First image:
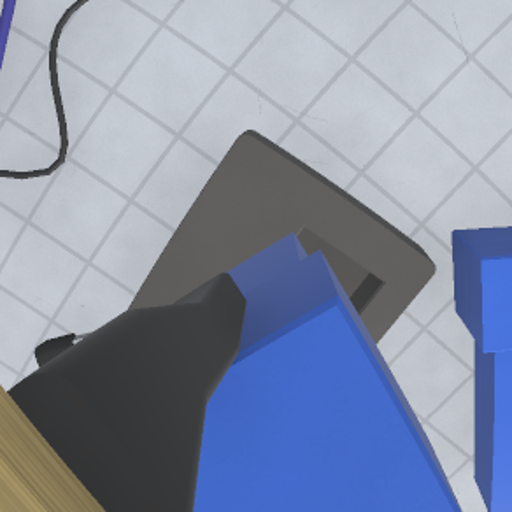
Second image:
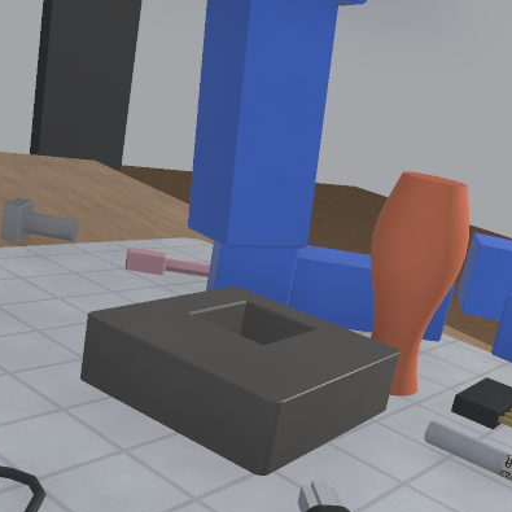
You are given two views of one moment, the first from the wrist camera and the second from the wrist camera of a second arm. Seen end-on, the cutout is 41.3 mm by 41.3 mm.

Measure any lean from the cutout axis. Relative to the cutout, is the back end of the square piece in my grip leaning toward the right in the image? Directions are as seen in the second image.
No

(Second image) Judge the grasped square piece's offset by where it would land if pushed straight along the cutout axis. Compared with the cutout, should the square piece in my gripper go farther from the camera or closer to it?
It should go farther from the camera.

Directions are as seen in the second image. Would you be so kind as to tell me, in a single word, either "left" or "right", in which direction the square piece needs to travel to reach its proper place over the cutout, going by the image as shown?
right

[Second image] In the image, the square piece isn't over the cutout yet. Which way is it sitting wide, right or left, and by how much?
Left, 10 mm

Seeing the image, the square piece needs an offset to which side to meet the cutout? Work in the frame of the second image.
The right
